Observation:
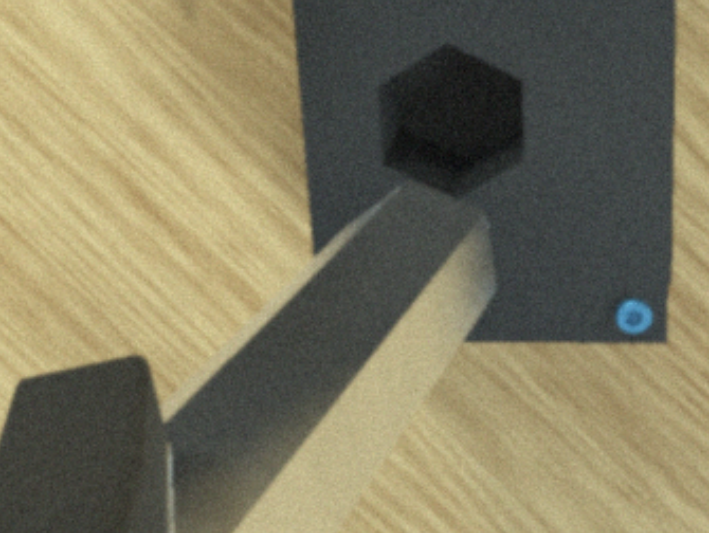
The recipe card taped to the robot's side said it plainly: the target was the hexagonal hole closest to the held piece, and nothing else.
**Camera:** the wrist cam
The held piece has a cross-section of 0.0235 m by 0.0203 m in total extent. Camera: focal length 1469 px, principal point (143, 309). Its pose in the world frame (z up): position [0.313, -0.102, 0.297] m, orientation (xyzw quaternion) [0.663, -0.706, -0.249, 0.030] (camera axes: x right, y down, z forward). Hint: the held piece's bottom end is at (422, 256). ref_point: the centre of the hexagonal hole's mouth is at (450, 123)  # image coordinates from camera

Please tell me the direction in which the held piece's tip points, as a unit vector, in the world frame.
[-0.05, -0.13, -0.99]
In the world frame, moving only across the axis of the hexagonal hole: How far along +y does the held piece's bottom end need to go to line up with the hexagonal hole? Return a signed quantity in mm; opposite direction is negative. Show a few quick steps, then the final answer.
Move right ≈ -2.7 mm, along [-0.36, -0.93, 0.00]
Move to the far side ≈ -8.5 mm, along [-0.93, 0.36, 0.00]
y: -2.7 × -0.93 + -8.5 × 0.36 = -0.5 mm
So: -0.5
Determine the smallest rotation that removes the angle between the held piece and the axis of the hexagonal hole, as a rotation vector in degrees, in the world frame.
[8, -3, 0]
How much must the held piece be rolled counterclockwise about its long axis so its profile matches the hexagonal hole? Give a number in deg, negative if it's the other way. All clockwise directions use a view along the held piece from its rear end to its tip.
-6
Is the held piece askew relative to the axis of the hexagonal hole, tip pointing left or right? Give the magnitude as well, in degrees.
Right, 8 deg
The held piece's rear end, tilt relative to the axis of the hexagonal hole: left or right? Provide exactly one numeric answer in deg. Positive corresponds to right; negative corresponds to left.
-8
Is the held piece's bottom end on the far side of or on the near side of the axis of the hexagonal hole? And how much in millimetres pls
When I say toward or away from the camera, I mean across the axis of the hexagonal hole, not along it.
Far side, 8.5 mm
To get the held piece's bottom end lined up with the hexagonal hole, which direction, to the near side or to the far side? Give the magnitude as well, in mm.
Near side, 8.5 mm
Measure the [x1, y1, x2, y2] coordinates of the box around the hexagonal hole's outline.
[377, 47, 524, 196]
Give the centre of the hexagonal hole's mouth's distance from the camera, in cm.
25.3 cm
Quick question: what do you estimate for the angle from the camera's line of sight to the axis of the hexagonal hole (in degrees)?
17 deg
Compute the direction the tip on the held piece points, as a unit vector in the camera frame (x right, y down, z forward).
[0.42, -0.34, 0.84]
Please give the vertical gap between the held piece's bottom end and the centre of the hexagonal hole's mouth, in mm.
38.4 mm
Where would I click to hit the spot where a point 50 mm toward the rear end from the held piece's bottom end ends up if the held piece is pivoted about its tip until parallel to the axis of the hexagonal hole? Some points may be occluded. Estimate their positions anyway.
(370, 410)
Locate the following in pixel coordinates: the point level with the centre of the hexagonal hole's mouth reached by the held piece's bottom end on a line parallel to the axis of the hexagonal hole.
(449, 174)
